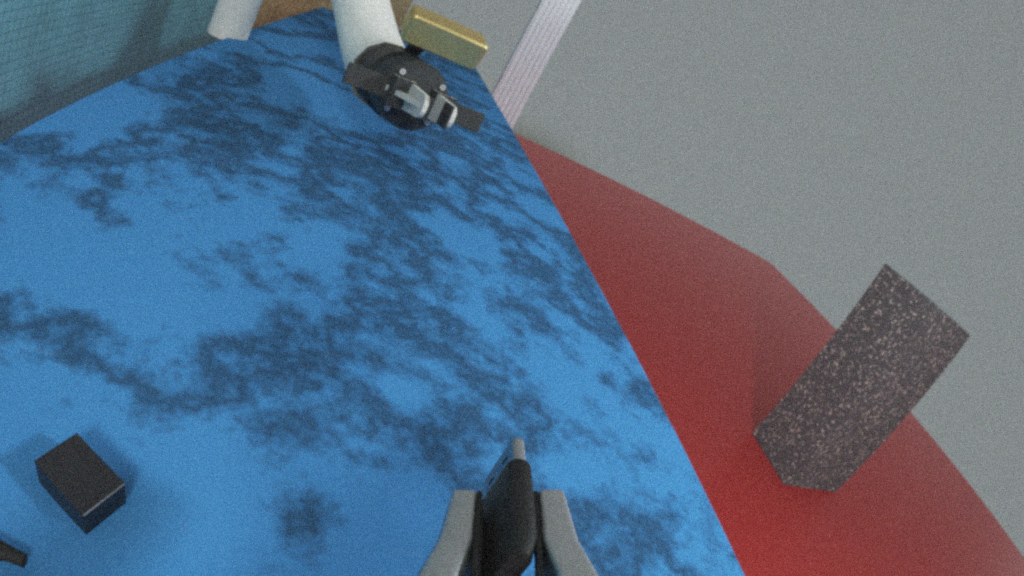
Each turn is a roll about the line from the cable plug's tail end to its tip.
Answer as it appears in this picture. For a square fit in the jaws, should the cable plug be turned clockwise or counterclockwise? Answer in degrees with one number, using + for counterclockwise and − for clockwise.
28

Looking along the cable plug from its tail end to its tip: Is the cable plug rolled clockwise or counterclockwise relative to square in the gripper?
clockwise

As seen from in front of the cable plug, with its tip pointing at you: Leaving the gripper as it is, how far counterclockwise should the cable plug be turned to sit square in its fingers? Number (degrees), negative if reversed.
-28
